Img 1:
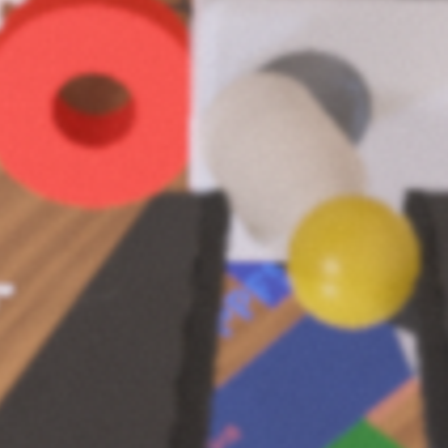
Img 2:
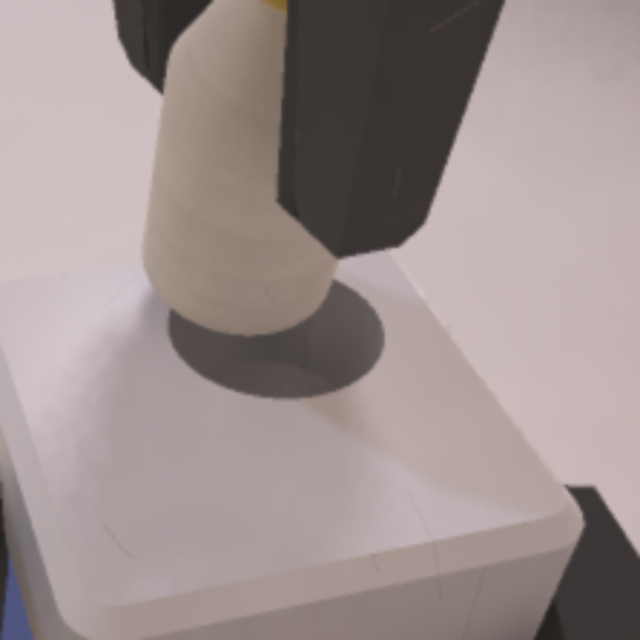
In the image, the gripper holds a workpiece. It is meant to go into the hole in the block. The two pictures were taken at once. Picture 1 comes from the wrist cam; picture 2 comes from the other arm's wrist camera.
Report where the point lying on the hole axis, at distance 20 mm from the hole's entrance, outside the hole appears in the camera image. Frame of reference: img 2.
(314, 32)
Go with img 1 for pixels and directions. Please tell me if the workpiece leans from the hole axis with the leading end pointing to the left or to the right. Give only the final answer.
left
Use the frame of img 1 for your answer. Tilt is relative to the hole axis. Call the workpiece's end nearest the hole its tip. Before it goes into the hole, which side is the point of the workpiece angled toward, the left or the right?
It's angled toward the left.
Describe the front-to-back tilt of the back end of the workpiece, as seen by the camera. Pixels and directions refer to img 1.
Leaning away from the camera
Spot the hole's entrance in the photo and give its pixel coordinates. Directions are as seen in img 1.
(305, 112)
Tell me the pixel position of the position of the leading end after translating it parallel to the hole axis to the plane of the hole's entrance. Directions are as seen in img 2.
(234, 283)
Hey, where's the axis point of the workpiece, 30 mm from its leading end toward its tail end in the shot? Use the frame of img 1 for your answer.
(365, 278)
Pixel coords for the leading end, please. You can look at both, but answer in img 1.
(255, 128)
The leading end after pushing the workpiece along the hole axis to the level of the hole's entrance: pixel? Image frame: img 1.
(254, 121)
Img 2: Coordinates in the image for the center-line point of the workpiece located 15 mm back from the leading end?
(280, 84)
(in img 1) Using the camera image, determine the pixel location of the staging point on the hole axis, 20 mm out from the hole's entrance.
(330, 209)
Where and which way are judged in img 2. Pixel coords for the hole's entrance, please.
(275, 327)
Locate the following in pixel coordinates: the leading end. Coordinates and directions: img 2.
(236, 263)
